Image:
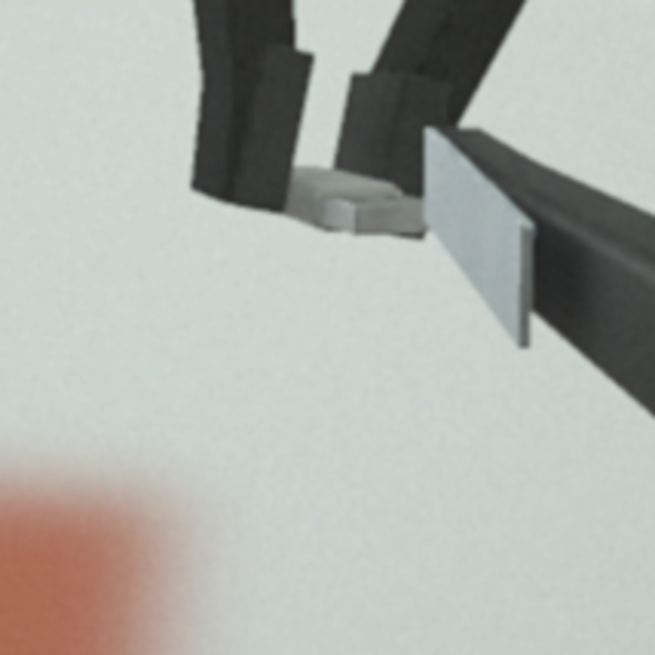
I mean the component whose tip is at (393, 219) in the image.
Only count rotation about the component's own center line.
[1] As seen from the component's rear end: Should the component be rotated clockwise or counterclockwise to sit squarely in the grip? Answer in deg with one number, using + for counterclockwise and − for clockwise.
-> 12
